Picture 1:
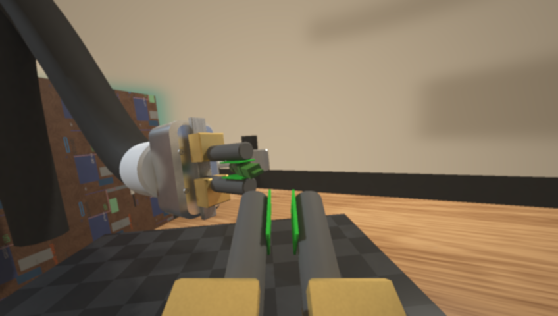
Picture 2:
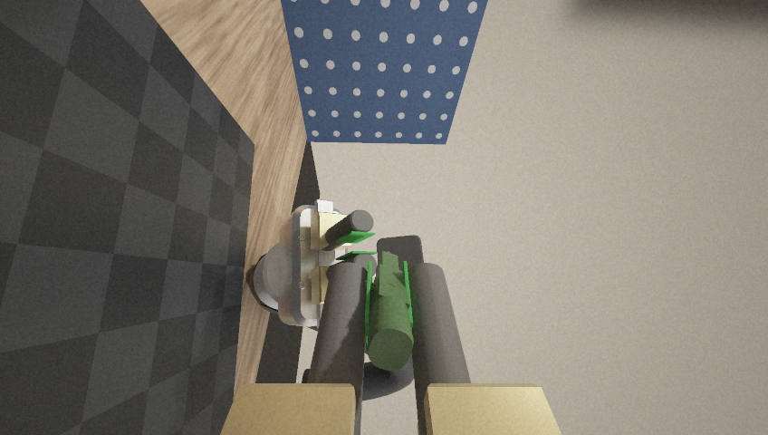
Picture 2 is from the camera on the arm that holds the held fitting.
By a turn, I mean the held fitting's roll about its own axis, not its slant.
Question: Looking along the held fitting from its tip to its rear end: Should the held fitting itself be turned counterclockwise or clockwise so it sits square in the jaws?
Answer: clockwise
